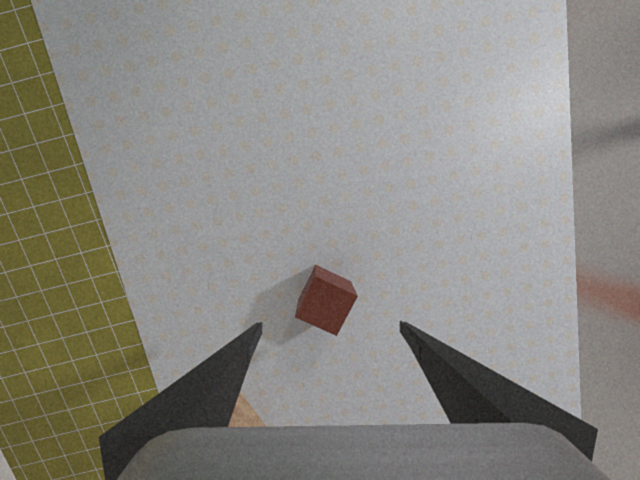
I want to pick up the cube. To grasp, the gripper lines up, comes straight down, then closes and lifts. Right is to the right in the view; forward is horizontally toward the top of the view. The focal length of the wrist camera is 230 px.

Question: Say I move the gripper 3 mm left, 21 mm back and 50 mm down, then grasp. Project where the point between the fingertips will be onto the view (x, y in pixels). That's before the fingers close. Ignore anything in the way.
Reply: (323, 320)

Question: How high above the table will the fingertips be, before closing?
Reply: 26 mm

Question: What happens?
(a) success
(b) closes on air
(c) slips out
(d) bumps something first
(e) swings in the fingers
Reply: c

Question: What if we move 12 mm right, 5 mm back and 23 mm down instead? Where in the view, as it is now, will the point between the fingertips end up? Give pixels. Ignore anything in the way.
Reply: (344, 317)

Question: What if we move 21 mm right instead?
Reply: (362, 326)

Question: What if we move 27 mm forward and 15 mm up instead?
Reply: (333, 297)

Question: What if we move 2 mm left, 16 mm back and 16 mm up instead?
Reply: (328, 364)
